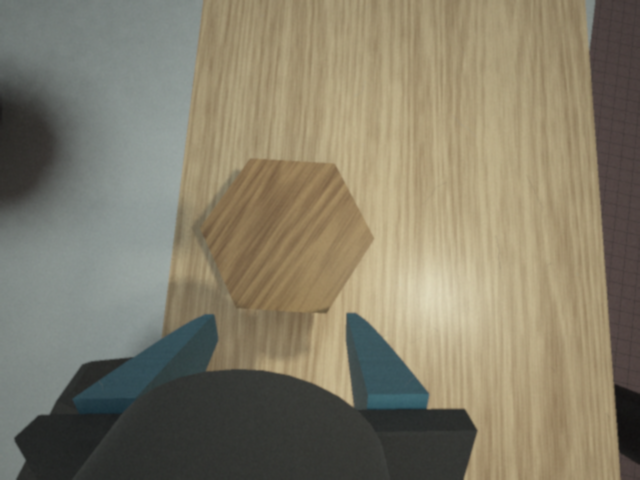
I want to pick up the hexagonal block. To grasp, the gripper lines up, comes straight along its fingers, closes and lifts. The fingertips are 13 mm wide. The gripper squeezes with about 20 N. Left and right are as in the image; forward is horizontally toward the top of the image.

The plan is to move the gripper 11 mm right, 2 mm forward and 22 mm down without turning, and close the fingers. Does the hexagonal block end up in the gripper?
No.
